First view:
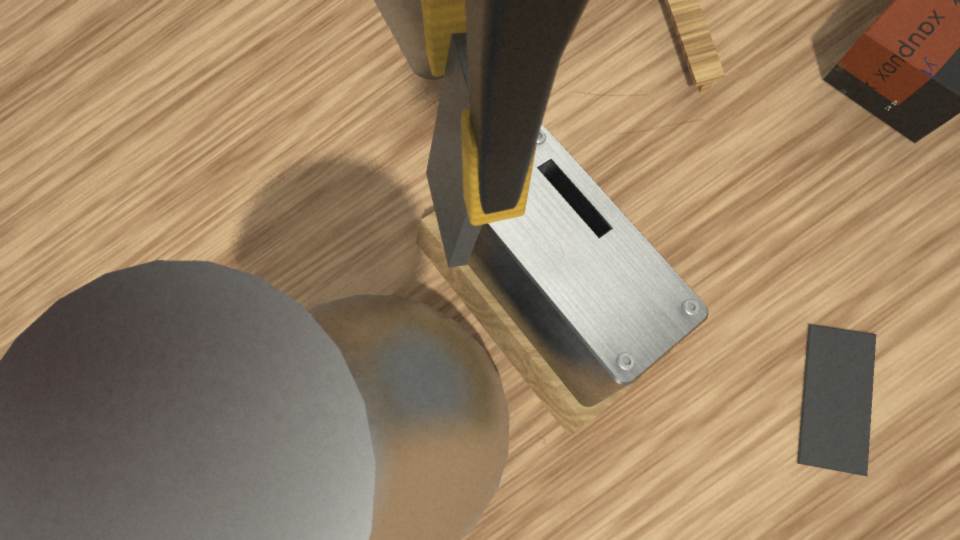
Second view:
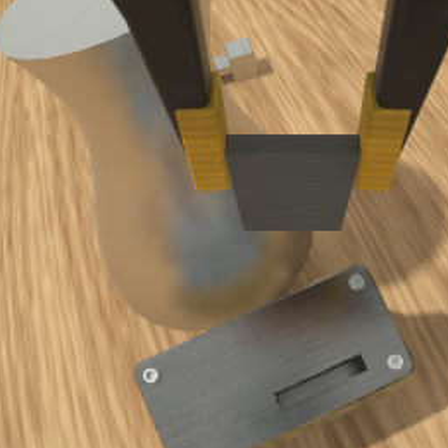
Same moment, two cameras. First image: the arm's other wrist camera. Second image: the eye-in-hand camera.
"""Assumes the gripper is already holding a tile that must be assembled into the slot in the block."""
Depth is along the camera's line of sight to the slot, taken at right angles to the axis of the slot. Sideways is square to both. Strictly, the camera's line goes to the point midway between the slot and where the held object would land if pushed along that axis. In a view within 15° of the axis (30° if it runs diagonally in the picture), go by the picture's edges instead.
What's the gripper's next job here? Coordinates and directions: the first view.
Twist the tile 25° anticlockwise, as seen from its rear end. Shift the tile 3.0 cm to the right and 3.3 cm away from the viewer. Then slide it straight in.
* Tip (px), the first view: (445, 218)
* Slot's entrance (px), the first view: (574, 197)
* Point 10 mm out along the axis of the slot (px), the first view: (585, 180)
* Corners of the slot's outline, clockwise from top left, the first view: (538, 167), (551, 159), (611, 228), (599, 237)
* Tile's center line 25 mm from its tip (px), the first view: (460, 164)
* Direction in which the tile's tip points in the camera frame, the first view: [-0.17, 0.40, 0.90]
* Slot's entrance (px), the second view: (321, 381)
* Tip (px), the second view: (292, 223)
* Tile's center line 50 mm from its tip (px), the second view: (293, 143)
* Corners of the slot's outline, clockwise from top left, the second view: (274, 393), (360, 353), (368, 369), (282, 410)
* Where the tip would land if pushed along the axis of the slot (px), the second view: (292, 239)
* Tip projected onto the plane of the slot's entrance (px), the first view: (438, 244)
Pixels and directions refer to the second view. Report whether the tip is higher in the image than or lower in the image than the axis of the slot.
Higher
